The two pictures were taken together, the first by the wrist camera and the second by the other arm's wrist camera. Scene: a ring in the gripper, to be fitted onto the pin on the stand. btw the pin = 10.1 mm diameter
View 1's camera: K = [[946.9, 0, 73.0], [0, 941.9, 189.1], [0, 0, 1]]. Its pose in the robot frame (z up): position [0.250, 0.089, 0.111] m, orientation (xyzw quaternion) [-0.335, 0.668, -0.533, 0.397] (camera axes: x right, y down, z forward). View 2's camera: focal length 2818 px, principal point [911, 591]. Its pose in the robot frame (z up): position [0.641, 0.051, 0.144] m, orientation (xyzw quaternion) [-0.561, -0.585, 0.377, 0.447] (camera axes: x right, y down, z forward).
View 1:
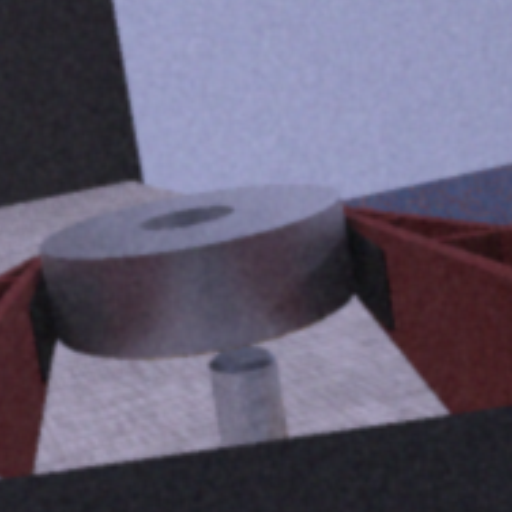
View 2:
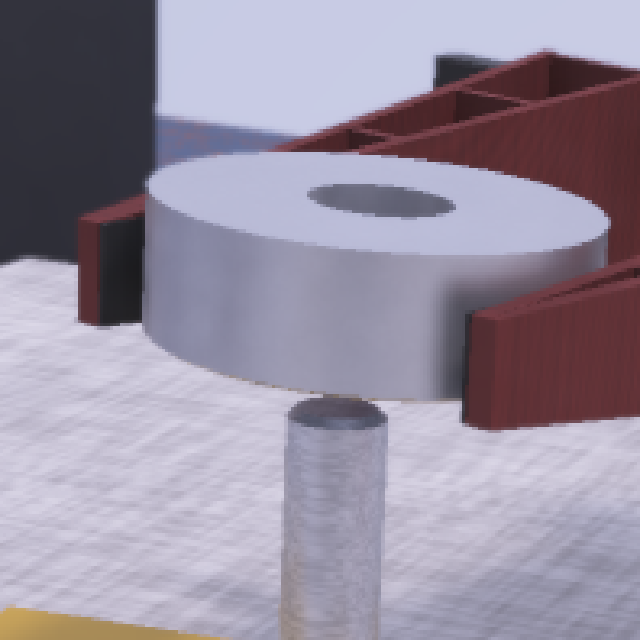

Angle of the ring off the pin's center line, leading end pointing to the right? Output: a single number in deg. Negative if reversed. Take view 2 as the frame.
-1

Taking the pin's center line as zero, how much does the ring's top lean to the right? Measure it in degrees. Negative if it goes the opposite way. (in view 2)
1

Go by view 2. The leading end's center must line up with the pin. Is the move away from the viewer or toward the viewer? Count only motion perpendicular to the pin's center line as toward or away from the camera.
away

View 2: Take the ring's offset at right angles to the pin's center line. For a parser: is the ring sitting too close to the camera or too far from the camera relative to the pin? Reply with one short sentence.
It is too close to the camera.
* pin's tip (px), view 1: [241, 355]
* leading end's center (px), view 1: [203, 308]
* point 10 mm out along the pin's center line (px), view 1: [230, 291]
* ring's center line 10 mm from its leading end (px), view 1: [191, 243]
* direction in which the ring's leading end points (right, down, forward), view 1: [0.20, 0.97, 0.12]
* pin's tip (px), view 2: [337, 407]
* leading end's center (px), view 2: [373, 339]
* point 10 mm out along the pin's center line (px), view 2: [341, 310]
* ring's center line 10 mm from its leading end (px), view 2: [379, 240]
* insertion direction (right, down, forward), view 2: [-0.10, 0.94, 0.32]
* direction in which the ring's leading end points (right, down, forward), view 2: [-0.12, 0.94, 0.32]
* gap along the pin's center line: 8 mm
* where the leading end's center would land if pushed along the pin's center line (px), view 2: [370, 417]
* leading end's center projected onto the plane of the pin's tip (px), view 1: [211, 359]

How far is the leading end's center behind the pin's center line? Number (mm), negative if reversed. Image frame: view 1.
0
